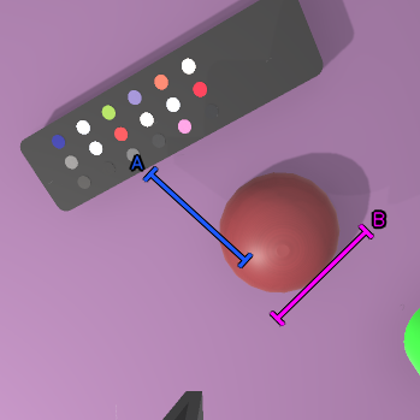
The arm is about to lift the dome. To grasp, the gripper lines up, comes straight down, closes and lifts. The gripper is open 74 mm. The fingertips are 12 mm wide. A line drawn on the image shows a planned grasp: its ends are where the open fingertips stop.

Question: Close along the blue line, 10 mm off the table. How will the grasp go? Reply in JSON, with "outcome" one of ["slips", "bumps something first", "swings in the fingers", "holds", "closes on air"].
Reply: {"outcome": "bumps something first"}
